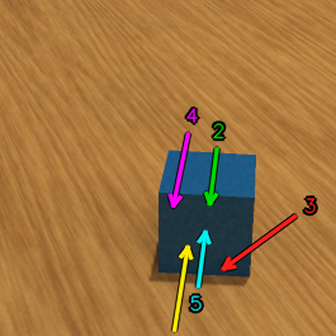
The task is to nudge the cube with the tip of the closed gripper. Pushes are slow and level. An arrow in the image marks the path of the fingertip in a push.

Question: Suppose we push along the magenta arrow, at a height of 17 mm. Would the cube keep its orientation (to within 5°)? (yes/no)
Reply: no

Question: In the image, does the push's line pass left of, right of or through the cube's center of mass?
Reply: Left of it

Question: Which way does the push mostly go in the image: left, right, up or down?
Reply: down

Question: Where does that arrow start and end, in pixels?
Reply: From [188, 133] to [173, 206]
